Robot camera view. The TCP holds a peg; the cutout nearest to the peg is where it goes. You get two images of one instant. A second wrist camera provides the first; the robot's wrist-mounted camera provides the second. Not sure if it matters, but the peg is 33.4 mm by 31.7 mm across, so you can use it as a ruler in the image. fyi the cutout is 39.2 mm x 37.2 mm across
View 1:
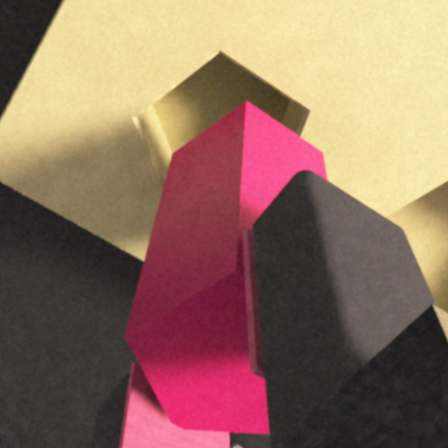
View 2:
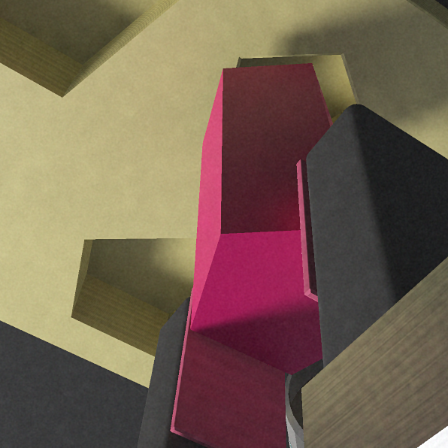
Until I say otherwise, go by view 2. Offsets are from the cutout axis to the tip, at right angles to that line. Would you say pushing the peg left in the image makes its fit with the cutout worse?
Yes

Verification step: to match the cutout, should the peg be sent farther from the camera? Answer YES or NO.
YES

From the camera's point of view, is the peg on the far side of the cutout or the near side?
The near side

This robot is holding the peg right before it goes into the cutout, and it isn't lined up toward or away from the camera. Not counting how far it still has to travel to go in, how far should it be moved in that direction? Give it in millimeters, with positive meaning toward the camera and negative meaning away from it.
-4.5 mm

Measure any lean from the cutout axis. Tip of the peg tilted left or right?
Left

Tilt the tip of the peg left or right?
Right

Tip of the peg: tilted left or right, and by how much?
Left by 3°
